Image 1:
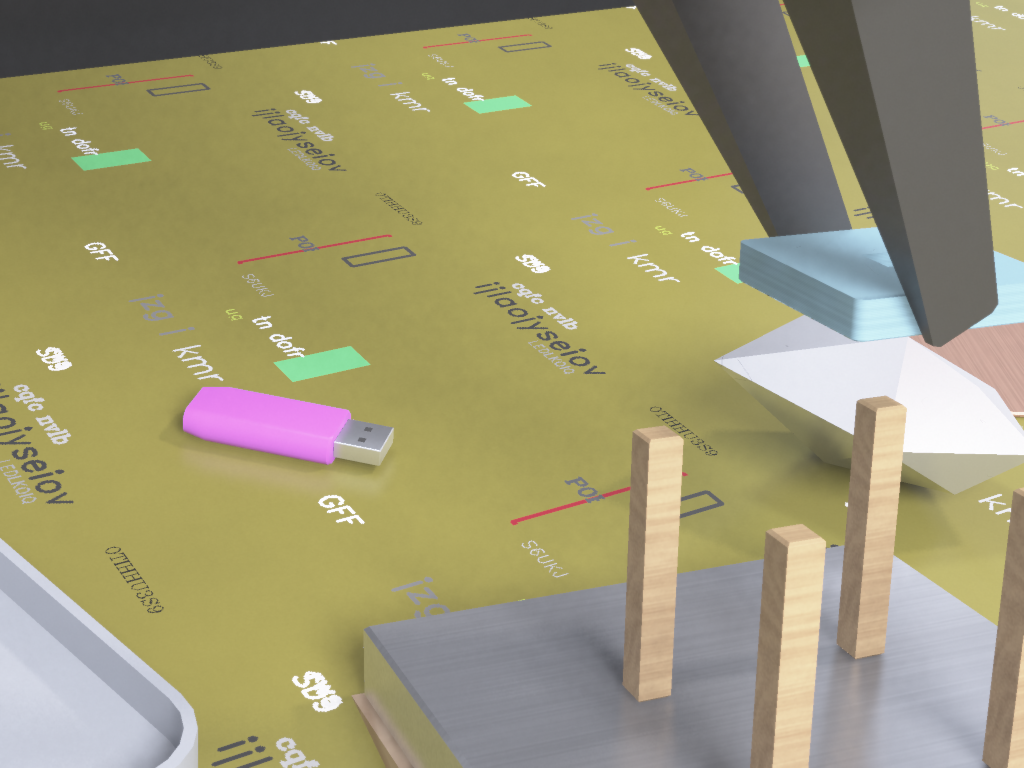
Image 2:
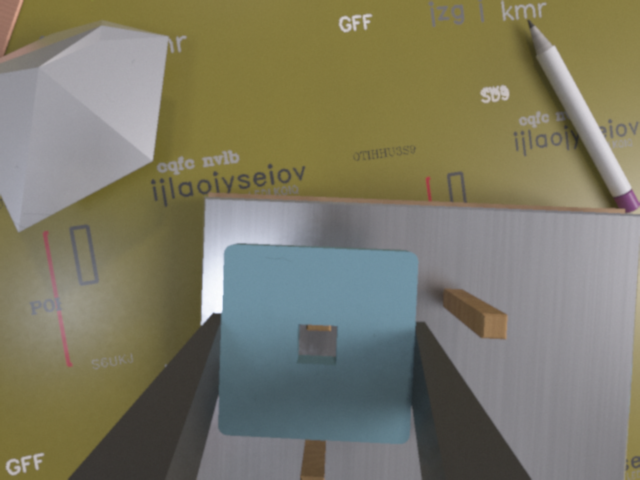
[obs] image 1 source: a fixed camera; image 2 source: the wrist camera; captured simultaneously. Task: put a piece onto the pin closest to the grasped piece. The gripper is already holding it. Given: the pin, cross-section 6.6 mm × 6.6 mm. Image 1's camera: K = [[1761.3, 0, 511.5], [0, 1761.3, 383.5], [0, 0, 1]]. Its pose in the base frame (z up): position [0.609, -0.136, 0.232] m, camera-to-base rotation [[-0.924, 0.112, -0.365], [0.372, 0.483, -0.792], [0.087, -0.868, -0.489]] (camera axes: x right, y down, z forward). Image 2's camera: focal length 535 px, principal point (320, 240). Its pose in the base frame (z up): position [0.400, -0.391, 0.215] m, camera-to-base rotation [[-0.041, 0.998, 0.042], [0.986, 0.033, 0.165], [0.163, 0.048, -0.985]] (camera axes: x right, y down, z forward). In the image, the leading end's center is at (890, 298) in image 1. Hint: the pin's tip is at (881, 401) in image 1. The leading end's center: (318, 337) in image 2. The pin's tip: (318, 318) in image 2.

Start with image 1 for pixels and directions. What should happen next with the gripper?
It's lined up and straight, so push it straight on.
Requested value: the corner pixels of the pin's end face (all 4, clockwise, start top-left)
(860, 398), (886, 395), (903, 404), (877, 408)
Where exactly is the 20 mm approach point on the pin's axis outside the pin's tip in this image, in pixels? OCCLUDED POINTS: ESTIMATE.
(891, 298)
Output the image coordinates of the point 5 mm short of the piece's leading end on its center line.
(893, 271)
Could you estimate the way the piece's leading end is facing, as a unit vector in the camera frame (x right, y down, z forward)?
[-0.02, 0.94, 0.33]
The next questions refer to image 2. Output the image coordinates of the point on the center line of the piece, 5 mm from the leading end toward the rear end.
(317, 342)
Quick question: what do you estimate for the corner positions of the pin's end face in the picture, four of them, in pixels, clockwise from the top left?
(308, 307), (329, 308), (328, 329), (307, 328)
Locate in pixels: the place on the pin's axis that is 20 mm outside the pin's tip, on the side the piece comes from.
(315, 335)
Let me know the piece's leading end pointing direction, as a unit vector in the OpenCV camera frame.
[0.02, -0.04, 1.00]
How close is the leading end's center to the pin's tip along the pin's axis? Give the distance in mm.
20 mm
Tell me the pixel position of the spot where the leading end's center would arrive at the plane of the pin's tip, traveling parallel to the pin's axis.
(320, 320)
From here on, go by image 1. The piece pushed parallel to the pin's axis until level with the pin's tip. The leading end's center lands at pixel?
(881, 402)
